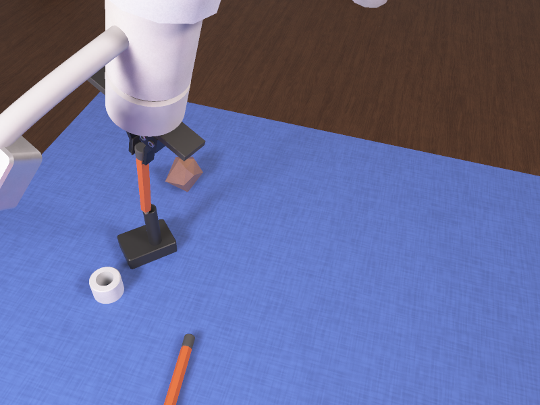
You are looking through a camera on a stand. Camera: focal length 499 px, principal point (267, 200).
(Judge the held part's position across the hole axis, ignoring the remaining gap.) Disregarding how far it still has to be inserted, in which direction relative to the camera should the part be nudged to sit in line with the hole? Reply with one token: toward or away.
away

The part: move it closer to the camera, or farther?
Farther

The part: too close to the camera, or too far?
Too close

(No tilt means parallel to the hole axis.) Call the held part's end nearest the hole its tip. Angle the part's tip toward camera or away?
toward

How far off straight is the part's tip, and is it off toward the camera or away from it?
20°, away from the camera

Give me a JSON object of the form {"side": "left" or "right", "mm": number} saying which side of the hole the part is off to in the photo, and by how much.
{"side": "left", "mm": 3.9}

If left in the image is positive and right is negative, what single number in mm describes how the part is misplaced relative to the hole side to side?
+3.9 mm

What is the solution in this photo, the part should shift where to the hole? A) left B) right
B

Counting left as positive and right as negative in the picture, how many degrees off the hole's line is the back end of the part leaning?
-3°

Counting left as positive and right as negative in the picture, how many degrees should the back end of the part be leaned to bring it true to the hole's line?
3°

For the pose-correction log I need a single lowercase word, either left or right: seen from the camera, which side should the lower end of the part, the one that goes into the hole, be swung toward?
right
